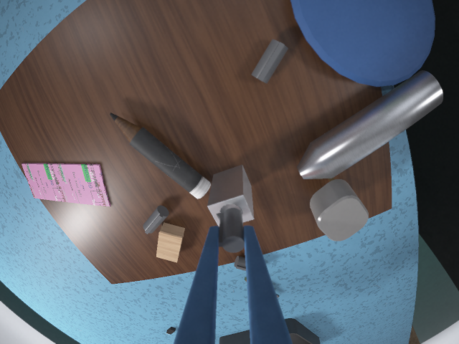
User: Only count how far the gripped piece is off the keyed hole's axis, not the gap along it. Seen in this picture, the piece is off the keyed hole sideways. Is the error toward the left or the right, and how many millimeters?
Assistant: Toward the right, 1.3 mm
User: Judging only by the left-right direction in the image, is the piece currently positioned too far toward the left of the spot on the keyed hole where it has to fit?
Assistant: No
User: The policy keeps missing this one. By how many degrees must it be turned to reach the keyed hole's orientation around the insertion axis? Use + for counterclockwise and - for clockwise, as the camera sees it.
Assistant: 21°
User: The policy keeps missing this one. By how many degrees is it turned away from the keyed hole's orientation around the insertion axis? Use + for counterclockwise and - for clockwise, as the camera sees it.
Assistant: -21°
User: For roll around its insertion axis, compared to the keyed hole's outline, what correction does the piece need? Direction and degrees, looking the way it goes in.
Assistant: Counterclockwise 21°
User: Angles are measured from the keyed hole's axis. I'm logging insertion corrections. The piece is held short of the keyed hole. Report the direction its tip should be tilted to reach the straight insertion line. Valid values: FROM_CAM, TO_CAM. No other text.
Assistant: TO_CAM
